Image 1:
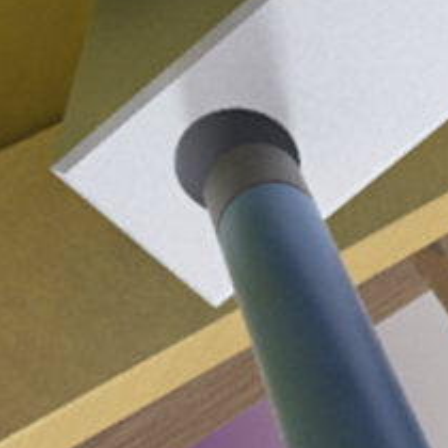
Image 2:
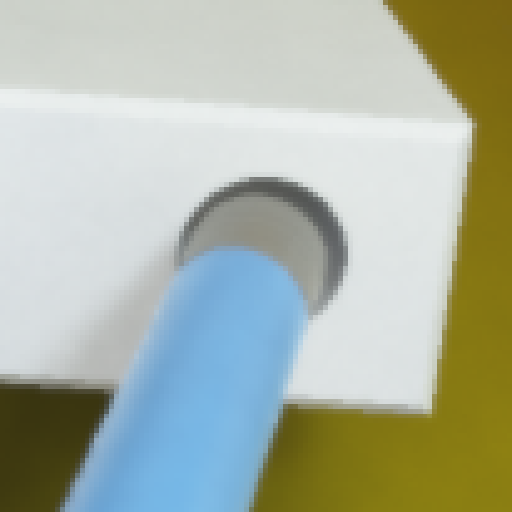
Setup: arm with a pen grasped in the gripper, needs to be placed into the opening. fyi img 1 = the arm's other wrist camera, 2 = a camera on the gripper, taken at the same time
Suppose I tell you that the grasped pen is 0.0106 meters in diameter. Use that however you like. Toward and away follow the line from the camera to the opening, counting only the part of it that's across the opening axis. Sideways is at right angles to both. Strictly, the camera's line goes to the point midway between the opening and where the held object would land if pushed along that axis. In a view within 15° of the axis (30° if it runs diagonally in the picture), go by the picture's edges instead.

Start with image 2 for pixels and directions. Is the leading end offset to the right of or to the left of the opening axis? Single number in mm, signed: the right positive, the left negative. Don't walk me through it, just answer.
-0.1

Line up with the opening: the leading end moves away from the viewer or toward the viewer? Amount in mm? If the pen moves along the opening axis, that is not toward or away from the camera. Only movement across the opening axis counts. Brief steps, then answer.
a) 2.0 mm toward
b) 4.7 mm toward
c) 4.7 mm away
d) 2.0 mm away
Image 2: leading end at (258, 255), opening at (261, 257)
Image 1: leading end at (253, 187), opening at (237, 163)
Let g be the gap along the axis, d the offset away from image 2's camera, and s the offset to the right in image 2
s ≈ -0.1 mm
In image 2 it looks -0.3 mm out along the axis: 0.36 g + 0.93 d = -0.3
In image 1 it looks 2.4 mm out along the axis: 0.5 g - 0.16 d + 0.85 s = 2.4
Solving: g = 4.3 mm, d = -2.0 mm
So: d

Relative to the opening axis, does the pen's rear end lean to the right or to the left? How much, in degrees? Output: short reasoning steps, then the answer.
Leading end at (258, 255)
30 mm back along its center line: (203, 393)
If it were straight, that would be at (322, 401)
The difference has a component of 106.3 px to the left
At about 14.65 px/mm, that's 106.3 / 14.65 = 7.3 mm
Its rear end leans asin(7.3 / 30) = 14° that way, so its leading end points to the right
So: 14° left

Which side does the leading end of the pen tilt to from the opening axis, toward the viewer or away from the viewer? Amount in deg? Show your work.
Leading end at (258, 255)
30 mm back along its center line: (203, 393)
If it were straight, that would be at (322, 401)
The difference has a component of 45.8 px toward the viewer
At about 13.45 px/mm, that's 45.8 / 13.45 = 3.4 mm
Its rear end leans asin(3.4 / 30) = 7° that way, so its leading end points away from the viewer
So: 7° away

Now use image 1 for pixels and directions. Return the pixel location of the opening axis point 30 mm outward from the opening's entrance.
(218, 319)

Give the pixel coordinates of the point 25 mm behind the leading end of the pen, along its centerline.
(286, 272)

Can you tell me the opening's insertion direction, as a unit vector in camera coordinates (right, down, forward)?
[-0.08, -0.45, 0.89]

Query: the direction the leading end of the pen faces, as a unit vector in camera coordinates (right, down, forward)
[-0.27, -0.26, 0.93]

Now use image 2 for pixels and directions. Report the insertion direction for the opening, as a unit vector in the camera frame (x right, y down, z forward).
[0.00, -0.27, 0.96]

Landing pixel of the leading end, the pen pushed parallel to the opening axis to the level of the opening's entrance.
(250, 236)

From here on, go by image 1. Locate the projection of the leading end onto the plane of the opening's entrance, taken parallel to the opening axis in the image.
(255, 167)

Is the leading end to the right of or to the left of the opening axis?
Right

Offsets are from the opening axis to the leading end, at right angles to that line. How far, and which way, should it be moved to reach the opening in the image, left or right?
2.0 mm left
